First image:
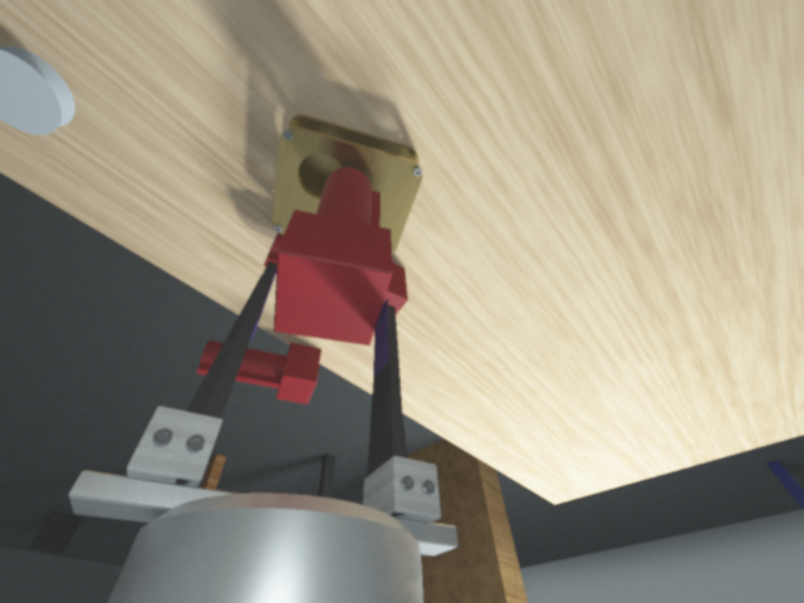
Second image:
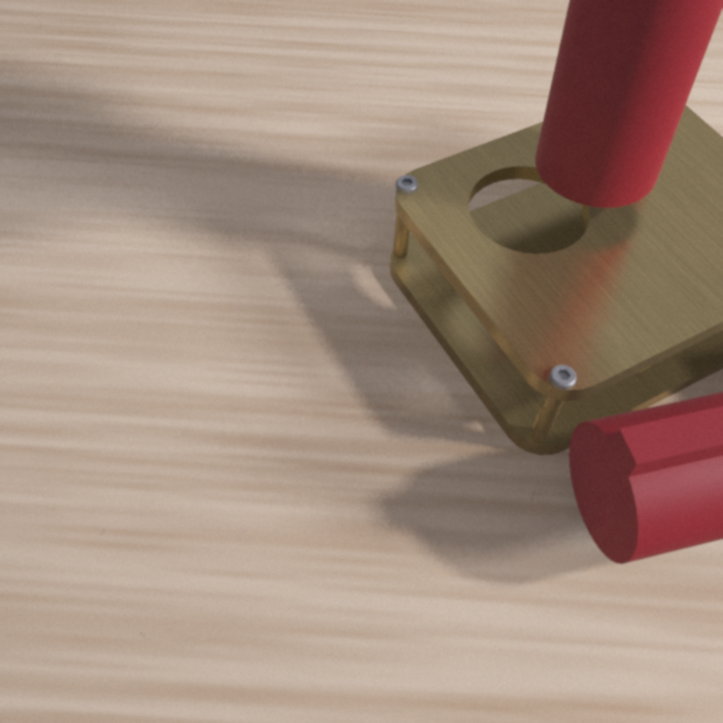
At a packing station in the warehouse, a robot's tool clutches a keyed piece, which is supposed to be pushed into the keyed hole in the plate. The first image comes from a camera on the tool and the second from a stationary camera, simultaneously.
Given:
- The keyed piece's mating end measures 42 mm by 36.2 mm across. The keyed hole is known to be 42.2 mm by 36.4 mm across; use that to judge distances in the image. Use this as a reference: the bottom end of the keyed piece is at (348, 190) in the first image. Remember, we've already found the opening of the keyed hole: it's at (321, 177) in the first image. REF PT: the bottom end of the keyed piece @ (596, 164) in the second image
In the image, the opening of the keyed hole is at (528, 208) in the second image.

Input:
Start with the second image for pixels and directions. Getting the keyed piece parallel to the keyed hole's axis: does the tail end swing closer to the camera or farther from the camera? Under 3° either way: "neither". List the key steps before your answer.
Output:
If it were straight, the keyed piece would be seen about 50° from end-on
It's seen about 50° from end-on
Its tail end leans 50 - 50 = 0°
=> neither
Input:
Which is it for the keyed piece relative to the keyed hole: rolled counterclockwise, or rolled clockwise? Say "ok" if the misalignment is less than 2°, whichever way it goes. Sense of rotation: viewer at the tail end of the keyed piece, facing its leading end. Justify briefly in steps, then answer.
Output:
Across its leading end, its midline runs from (557, 130) to (637, 200)
Matched to the keyed hole, that would run from (559, 129) to (634, 201)
So it's rolled about 3° counterclockwise
=> counterclockwise
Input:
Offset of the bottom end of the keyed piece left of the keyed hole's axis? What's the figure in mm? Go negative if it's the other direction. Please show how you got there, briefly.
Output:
Leading end at (596, 164), keyed hole at (528, 208)
Gap along the axis ≈ 9.0 mm
Pushed straight in, it lands at (588, 186)
Its miss has a component of 50.8 px right
Scale that way ≈ 3.35 px/mm
Offset = 50.8 / 3.35 = 15.2 mm
=> -15.2
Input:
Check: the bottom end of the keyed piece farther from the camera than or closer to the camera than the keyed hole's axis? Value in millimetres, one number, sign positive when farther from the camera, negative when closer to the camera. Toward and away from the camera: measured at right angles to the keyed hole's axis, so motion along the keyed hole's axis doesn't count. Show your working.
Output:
The second image: leading end at (596, 164), keyed hole at (528, 208)
The first image: leading end at (348, 190), keyed hole at (321, 177)
Let g be the gap along the axis, d the offset away from the second image's camera, and s the offset to the right in the second image
s ≈ 15.2 mm
In the second image it looks 16.8 mm out along the axis: 0.72 g + 0.69 d - 0.03 s = 16.8
In the first image it looks 2.8 mm out along the axis: 0.42 g - 0.67 d + 0.62 s = 2.8
Solving: g = 9.1 mm, d = 15.6 mm
=> +15.6
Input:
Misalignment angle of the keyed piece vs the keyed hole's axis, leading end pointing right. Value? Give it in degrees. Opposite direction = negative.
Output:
+2
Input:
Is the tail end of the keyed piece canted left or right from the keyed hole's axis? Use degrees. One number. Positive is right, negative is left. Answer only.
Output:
-2
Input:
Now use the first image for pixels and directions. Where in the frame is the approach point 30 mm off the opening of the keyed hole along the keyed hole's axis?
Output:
(316, 194)
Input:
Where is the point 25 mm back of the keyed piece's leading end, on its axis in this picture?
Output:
(346, 205)
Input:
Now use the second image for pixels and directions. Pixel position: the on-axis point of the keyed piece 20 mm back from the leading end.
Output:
(612, 109)
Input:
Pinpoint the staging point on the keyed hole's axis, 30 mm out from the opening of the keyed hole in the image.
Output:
(550, 128)
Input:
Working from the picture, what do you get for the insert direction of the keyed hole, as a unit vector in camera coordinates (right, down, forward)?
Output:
[-0.03, 0.57, 0.82]
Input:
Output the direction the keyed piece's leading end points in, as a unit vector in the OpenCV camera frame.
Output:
[0.00, 0.58, 0.82]
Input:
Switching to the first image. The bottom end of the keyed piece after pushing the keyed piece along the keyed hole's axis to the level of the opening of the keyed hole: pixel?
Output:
(349, 185)
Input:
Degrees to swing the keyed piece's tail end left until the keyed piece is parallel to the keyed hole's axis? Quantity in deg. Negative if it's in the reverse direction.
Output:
-1
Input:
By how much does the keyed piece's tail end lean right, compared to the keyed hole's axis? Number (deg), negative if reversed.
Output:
-1
